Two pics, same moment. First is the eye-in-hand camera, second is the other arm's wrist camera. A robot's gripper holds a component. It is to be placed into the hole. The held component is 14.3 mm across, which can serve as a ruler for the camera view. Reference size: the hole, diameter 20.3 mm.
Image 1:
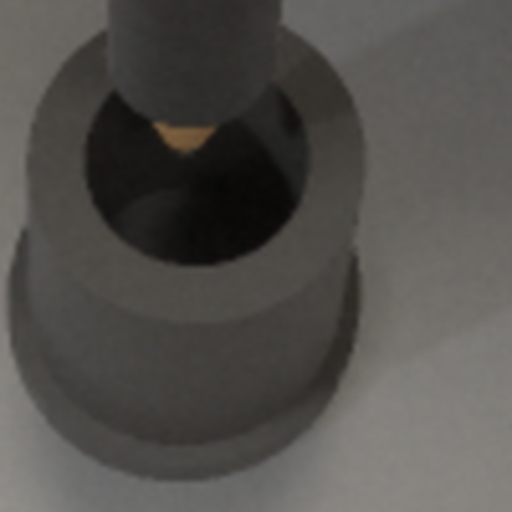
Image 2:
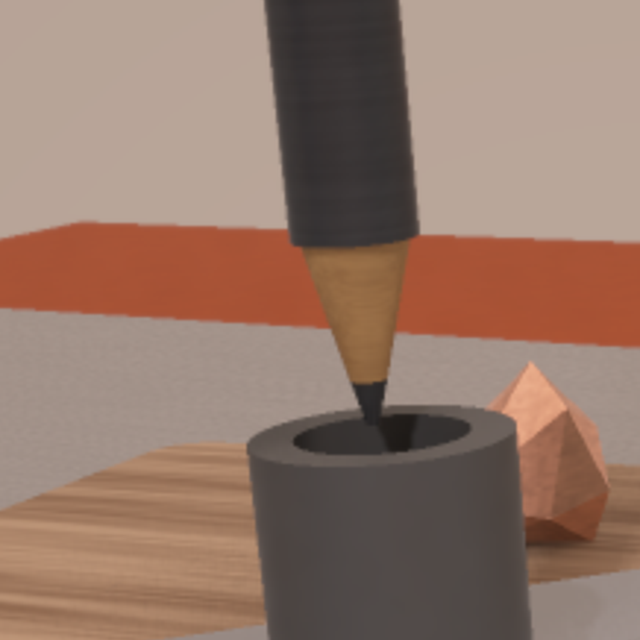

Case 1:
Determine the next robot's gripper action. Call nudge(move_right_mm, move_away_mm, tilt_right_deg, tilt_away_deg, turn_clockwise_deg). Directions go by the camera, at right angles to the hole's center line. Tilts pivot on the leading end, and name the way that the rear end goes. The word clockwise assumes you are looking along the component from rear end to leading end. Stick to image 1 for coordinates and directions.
nudge(1.3, 0.0, 0, 0, 0)
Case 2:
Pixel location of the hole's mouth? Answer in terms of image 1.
[197, 158]
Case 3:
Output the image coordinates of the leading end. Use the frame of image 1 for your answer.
[183, 151]
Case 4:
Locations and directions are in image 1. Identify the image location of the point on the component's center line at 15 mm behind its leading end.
[188, 79]
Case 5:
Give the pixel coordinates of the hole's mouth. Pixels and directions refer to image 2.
[382, 434]
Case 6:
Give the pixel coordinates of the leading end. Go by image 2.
[373, 424]
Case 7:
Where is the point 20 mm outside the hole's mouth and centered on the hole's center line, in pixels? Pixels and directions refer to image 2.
[365, 256]
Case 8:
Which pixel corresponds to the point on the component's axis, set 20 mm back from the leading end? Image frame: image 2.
[355, 246]
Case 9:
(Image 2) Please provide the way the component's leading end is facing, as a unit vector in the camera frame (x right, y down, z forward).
[0.06, 0.94, 0.34]
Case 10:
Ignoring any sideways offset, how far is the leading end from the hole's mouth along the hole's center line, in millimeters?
1.4 mm
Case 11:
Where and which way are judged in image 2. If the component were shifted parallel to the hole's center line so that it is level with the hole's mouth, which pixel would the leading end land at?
[374, 436]
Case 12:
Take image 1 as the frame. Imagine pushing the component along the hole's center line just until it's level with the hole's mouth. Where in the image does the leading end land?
[182, 157]
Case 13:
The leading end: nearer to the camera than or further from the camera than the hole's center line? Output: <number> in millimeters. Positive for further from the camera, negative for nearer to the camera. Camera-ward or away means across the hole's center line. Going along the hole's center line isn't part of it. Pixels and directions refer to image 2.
-0.9
